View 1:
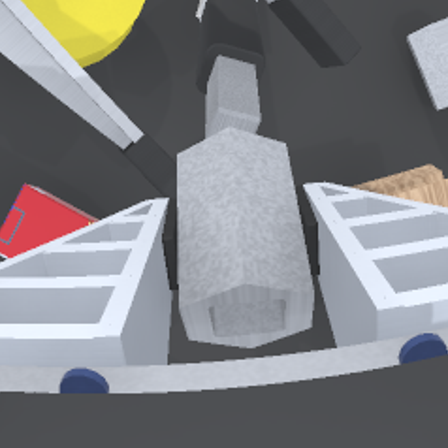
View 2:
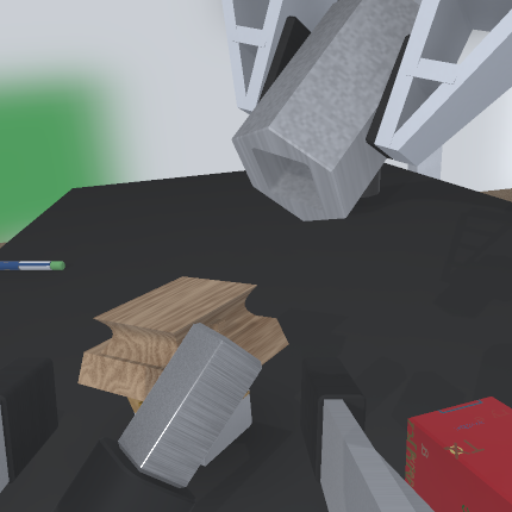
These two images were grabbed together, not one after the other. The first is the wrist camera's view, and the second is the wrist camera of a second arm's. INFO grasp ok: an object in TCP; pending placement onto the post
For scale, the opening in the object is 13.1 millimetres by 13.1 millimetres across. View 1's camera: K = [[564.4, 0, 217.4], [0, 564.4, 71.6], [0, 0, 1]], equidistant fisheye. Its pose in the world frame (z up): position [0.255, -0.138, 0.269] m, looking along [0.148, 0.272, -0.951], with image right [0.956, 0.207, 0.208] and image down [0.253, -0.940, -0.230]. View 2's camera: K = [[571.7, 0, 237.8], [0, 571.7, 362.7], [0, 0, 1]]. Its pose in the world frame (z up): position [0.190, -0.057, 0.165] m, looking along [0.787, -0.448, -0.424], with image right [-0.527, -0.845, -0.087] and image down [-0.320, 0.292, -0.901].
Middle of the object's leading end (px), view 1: (233, 169)
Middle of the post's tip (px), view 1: (232, 132)
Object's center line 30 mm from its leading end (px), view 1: (245, 289)
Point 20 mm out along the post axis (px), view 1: (234, 180)
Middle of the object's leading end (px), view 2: (287, 179)
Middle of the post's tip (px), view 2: (230, 341)
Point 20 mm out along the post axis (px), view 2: (281, 261)
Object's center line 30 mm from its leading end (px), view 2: (370, 64)
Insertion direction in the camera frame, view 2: [-0.54, 0.84, -0.02]
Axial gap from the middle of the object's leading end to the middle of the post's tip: 31 mm
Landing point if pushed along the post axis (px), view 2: (198, 318)
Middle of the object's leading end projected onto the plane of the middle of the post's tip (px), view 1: (230, 91)

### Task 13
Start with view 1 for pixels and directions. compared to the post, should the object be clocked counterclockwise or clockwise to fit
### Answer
clockwise

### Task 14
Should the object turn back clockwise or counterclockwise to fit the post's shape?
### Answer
clockwise

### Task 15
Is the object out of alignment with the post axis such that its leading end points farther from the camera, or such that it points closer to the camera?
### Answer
Closer

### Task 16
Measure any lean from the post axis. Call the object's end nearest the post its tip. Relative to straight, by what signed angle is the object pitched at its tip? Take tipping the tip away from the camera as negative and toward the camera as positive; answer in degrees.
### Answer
+8°

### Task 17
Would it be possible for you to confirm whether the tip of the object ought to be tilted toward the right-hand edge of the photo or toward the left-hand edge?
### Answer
It ought to be tilted toward the right-hand edge.

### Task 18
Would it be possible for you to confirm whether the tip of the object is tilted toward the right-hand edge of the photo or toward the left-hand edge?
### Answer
It is tilted toward the left-hand edge.

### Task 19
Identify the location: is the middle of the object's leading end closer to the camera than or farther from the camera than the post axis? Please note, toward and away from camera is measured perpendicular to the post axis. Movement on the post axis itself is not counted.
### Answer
Closer

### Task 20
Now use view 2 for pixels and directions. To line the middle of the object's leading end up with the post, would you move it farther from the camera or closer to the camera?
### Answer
Farther

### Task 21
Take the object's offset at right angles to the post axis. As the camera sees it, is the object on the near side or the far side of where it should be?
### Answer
the near side
